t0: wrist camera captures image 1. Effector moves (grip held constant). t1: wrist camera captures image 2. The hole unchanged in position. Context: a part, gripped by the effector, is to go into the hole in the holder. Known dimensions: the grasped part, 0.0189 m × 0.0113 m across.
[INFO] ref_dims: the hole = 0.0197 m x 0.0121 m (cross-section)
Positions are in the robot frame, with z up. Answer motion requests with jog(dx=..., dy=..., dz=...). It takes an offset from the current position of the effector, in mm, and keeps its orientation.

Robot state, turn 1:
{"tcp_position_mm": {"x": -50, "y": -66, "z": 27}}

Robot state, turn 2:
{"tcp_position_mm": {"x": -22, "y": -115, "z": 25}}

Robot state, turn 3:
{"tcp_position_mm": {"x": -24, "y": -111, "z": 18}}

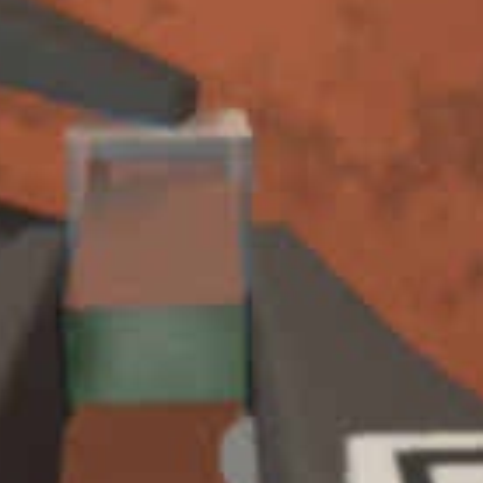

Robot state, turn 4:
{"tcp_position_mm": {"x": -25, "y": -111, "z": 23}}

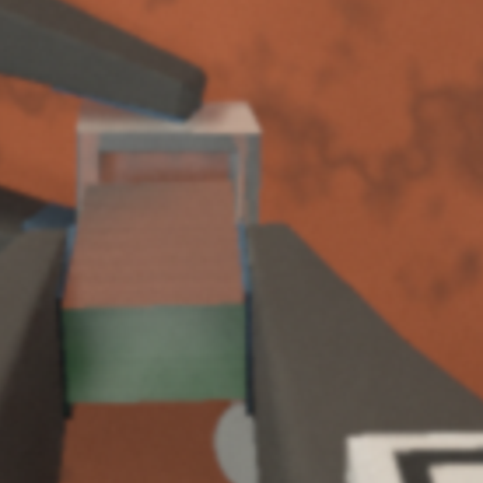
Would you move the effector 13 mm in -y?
jog(dx=0, dy=-13, dz=0)
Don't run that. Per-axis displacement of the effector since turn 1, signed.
{"x": 25, "y": -45, "z": -4}
